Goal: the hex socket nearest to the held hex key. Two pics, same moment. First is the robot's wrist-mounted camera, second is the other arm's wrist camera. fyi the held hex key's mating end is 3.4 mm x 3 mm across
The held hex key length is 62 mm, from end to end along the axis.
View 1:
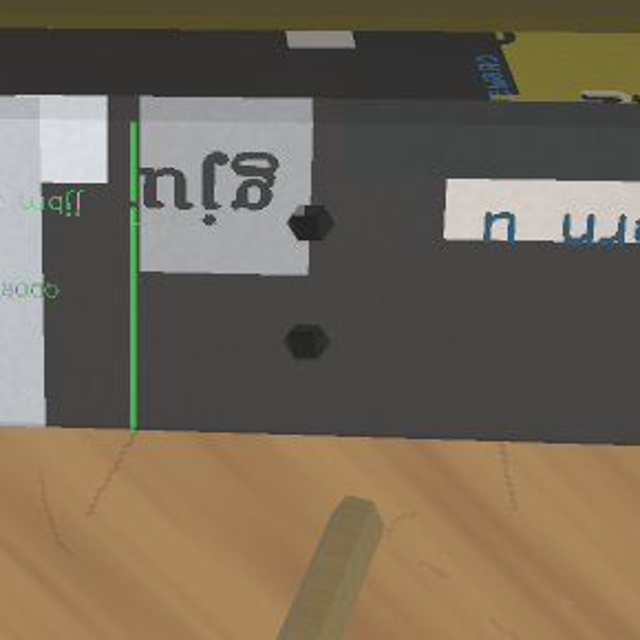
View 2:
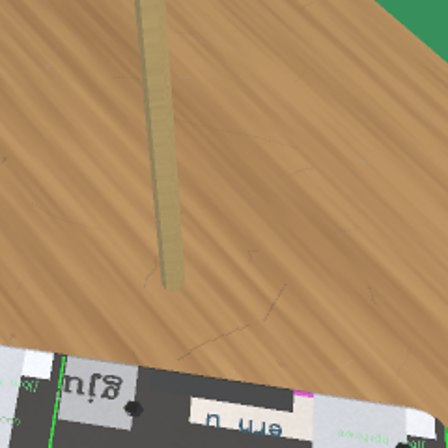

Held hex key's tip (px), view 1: [358, 518]
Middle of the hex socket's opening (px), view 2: [133, 408]
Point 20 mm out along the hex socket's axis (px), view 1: [337, 373]
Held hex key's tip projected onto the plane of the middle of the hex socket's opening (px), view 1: [307, 229]
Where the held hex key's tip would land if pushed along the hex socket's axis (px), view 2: [132, 410]
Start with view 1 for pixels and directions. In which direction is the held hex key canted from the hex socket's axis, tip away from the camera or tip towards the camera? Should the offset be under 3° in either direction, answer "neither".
Away
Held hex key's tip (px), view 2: [173, 284]
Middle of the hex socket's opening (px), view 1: [310, 224]
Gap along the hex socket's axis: 0.0350 m
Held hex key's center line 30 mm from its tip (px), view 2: [156, 79]
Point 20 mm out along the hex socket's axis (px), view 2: [155, 343]
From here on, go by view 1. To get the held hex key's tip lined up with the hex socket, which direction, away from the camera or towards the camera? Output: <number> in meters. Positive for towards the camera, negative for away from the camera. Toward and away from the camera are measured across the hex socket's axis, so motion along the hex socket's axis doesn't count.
0.0005
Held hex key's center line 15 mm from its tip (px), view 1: [312, 632]
